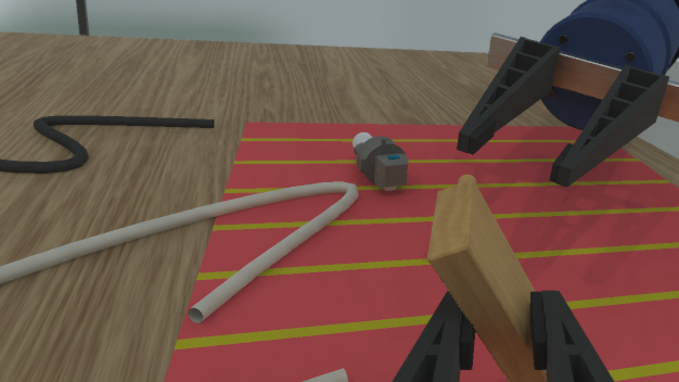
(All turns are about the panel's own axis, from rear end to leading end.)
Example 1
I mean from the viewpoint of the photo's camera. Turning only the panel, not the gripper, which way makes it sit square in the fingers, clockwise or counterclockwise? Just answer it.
Clockwise
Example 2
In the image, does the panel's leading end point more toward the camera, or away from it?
Away
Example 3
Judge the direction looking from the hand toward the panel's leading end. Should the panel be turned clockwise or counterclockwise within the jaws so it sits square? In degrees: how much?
Clockwise, 23°
